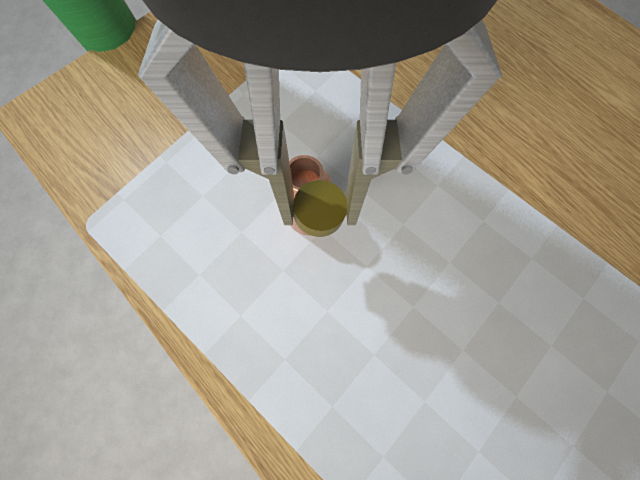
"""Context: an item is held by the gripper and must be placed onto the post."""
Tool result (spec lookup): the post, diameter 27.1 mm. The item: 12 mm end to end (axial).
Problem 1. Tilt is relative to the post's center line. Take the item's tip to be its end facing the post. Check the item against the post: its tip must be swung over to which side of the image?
Right
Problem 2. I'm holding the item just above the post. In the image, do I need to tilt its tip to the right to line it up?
Yes
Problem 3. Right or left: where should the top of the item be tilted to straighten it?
left
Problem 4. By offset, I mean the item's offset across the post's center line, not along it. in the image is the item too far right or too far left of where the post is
too far right
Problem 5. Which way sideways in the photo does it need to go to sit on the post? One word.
left
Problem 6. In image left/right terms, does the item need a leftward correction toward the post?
Yes
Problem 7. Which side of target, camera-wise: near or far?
Near.
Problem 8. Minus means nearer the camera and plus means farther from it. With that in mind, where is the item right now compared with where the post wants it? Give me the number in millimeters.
-31.0 mm
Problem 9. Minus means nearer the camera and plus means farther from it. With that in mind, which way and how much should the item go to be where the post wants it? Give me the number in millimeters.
+31.0 mm
